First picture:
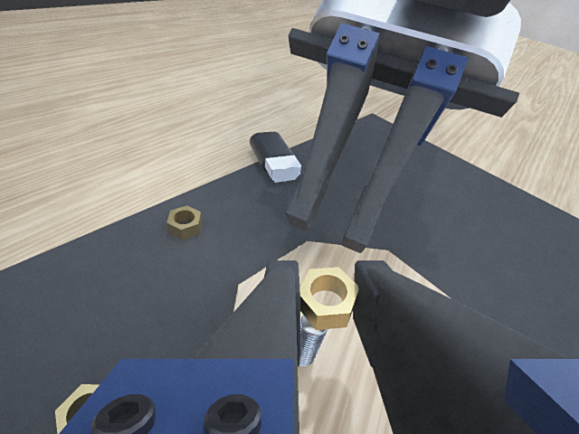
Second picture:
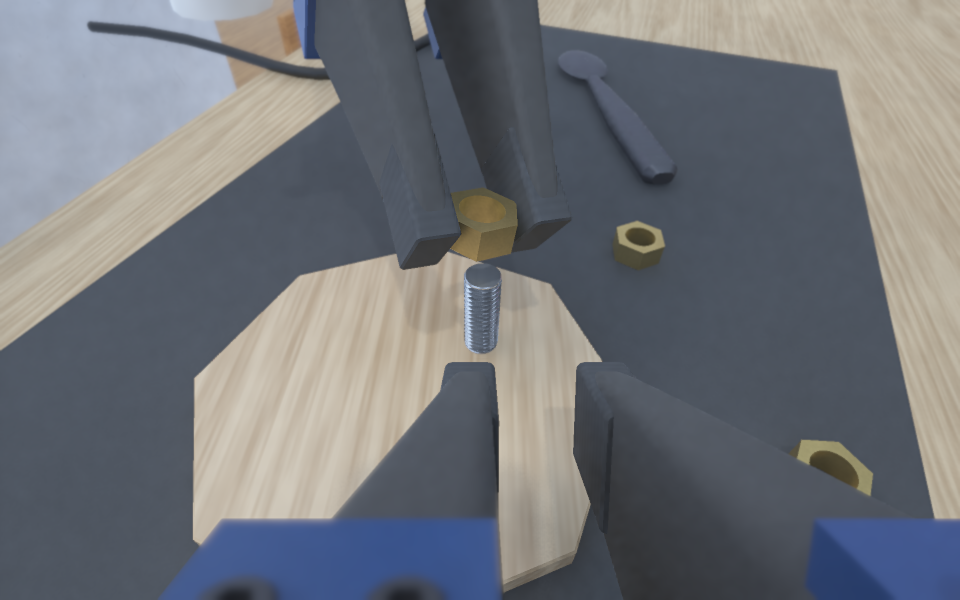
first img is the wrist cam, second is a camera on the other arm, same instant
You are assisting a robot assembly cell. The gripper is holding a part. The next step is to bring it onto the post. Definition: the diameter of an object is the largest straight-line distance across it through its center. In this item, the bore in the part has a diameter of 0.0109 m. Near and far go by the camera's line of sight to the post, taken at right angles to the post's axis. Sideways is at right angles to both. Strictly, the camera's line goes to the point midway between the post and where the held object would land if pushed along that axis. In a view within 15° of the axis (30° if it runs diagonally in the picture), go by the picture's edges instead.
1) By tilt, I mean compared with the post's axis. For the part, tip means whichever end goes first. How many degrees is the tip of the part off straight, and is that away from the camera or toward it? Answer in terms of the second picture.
2°, toward the camera

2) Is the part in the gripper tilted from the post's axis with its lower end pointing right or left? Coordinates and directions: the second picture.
Left

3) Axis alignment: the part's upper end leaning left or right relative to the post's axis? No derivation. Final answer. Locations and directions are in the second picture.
Right
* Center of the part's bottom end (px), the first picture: (326, 305)
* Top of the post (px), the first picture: (315, 321)
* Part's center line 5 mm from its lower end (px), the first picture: (327, 296)
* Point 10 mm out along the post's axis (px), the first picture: (320, 306)
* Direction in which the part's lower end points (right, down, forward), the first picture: [0.00, 0.73, 0.69]
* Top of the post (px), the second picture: (482, 275)
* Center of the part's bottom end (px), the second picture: (477, 238)
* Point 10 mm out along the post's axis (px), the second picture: (483, 245)
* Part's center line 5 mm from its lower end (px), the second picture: (480, 221)
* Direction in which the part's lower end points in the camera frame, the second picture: [-0.14, 0.72, 0.68]
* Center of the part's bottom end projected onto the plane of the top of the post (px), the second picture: (476, 274)
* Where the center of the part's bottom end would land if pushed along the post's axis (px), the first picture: (319, 323)
